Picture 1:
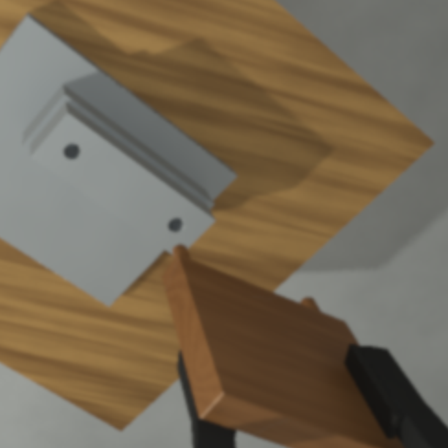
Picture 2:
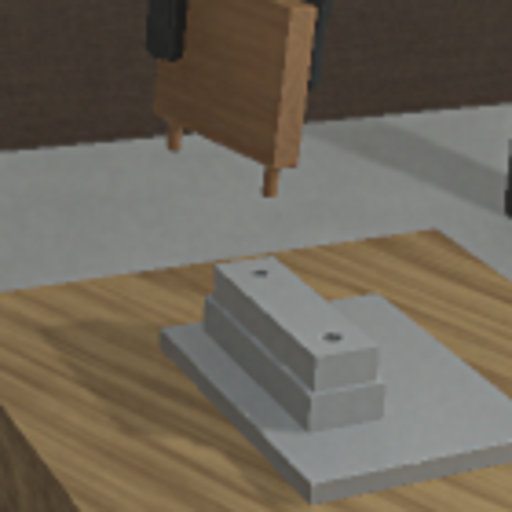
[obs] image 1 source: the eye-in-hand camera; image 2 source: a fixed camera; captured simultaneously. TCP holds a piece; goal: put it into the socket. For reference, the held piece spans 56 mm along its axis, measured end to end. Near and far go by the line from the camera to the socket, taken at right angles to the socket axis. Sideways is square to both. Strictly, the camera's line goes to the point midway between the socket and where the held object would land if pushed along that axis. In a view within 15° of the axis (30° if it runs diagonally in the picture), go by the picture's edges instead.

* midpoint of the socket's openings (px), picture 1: (125, 189)
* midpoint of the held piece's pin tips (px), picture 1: (244, 275)
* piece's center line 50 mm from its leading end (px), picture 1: (311, 420)
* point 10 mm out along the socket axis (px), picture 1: (130, 203)
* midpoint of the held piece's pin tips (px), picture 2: (219, 172)
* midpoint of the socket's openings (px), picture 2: (293, 303)
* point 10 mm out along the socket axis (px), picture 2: (295, 272)
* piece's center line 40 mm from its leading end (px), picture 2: (233, 39)
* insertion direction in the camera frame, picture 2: [-0.06, 0.88, 0.46]
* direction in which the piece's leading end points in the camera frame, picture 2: [-0.12, 0.91, 0.40]
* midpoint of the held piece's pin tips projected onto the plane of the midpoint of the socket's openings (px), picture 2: (216, 261)
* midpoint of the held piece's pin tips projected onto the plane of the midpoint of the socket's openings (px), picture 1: (216, 226)
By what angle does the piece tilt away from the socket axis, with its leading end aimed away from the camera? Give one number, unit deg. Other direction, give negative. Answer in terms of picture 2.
-4
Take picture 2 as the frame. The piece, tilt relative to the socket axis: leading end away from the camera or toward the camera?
toward
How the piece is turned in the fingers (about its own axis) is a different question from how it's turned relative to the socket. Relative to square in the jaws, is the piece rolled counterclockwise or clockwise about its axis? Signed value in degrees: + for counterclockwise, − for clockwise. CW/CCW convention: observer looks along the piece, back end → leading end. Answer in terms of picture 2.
-26
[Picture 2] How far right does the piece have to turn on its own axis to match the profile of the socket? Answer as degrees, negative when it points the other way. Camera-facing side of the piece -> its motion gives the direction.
-12
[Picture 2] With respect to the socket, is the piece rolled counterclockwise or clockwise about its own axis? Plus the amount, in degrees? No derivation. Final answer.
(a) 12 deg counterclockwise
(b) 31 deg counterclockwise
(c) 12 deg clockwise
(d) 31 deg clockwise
a
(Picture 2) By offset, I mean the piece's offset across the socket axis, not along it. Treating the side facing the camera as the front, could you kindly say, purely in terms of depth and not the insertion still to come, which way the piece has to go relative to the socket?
Toward the front
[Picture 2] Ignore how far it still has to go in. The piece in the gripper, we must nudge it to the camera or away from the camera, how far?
To the camera, 28.2 mm.
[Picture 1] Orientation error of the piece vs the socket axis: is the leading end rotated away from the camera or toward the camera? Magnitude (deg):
toward, 4 deg
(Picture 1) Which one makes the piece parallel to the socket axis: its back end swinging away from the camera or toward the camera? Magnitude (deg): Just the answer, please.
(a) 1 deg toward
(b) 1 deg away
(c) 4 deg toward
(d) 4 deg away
c
